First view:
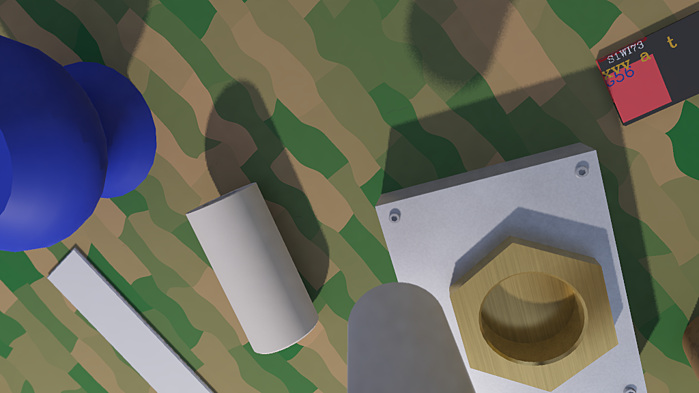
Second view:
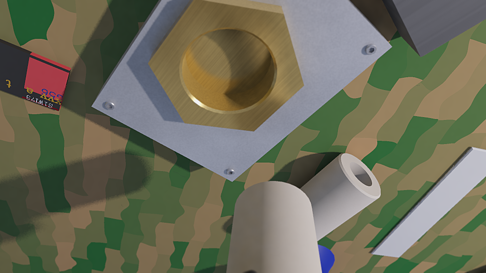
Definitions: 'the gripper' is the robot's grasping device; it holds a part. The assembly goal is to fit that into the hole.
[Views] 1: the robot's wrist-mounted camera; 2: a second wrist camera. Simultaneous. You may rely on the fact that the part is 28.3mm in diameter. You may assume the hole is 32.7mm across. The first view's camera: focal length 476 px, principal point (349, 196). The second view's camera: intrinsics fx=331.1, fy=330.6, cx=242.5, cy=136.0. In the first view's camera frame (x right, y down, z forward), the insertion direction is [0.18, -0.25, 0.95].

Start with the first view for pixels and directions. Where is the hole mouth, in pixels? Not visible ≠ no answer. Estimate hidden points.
(532, 319)

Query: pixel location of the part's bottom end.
(396, 327)

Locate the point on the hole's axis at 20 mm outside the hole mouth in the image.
(544, 353)

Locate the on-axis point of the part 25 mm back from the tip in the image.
(407, 382)

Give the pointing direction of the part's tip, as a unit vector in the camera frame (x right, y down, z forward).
[0.00, -0.25, 0.97]

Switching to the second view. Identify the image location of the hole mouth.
(228, 74)

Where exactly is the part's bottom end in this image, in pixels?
(272, 211)

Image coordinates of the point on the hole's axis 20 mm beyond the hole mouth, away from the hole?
(228, 107)

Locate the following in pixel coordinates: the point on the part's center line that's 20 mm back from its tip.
(273, 256)

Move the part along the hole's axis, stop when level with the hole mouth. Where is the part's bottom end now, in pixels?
(266, 157)

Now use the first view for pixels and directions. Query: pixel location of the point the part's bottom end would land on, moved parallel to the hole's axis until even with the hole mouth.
(404, 285)

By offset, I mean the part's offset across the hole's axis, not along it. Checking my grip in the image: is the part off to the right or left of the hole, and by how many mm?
Left, 40.5 mm

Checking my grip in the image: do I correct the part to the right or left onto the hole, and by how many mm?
Right, 40.5 mm

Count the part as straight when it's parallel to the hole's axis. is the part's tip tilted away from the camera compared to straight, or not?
no

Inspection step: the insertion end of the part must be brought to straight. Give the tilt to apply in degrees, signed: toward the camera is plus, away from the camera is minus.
-2°

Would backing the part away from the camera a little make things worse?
No

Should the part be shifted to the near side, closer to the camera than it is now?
No

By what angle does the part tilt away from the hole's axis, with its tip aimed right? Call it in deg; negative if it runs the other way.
-10

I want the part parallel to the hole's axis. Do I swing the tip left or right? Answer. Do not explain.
right

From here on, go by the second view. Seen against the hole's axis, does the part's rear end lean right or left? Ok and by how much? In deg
left, 5°

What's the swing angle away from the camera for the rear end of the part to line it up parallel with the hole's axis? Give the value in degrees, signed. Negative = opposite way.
9

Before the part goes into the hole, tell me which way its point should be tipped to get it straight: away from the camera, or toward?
Toward
